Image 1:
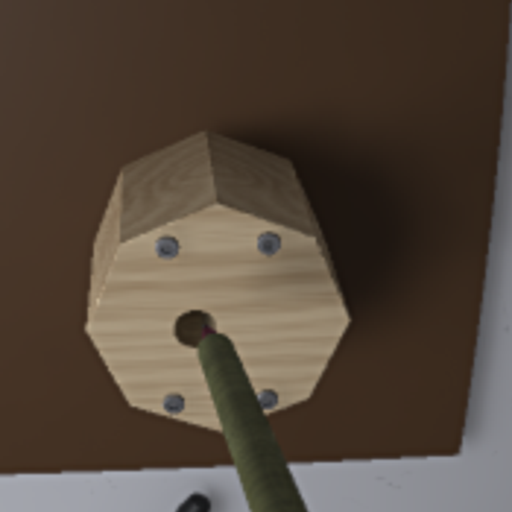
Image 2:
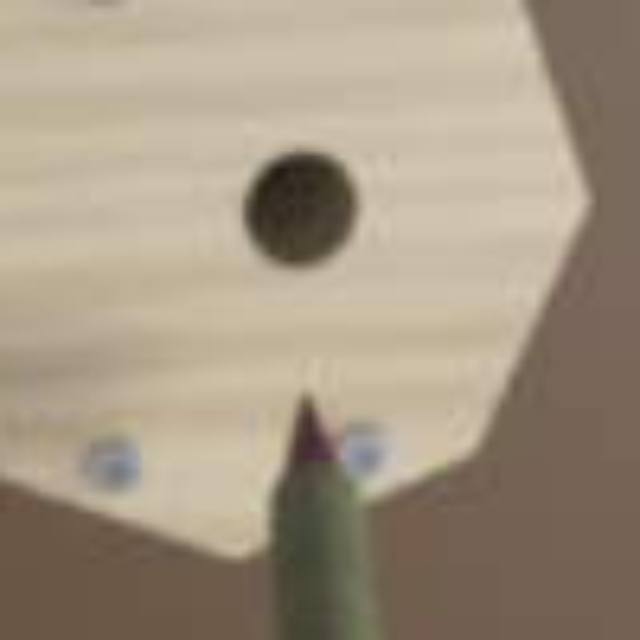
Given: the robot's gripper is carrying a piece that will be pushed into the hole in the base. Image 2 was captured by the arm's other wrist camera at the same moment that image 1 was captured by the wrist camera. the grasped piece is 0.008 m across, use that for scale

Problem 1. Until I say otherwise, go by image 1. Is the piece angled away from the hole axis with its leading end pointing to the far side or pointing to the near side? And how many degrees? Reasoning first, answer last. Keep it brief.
If it were straight, the piece would be seen about 31° from end-on
It's seen about 18° from end-on
Its rear end leans 31 - 18 = 13° to the near side, so its leading end points to the far side
Answer: far side, 13°
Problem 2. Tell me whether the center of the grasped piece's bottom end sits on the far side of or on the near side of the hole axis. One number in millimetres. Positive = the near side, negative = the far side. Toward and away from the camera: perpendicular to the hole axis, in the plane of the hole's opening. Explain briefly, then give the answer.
Image 1: leading end at (205, 325), hole at (195, 329)
Image 2: leading end at (305, 397), hole at (300, 210)
Let g be the gap along the axis, d the offset away from image 1's camera, and s the offset to the right in image 1
s ≈ 2.5 mm
In image 1 it looks -0.7 mm out along the axis: 0.52 g + 0.86 d - 0.01 s = -0.7
In image 2 it looks 13.6 mm out along the axis: 0.22 g - 0.84 d - 0.5 s = 13.6
Solving: g = 19.5 mm, d = -12.6 mm
Answer: +12.6
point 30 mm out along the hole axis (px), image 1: (200, 397)
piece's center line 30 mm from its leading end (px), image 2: (321, 577)
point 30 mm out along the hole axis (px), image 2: (345, 277)
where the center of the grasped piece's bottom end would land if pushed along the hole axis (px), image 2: (279, 346)
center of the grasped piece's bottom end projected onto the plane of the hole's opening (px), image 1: (201, 284)
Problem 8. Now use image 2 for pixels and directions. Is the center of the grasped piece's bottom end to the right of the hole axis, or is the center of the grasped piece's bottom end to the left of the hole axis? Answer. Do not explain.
left
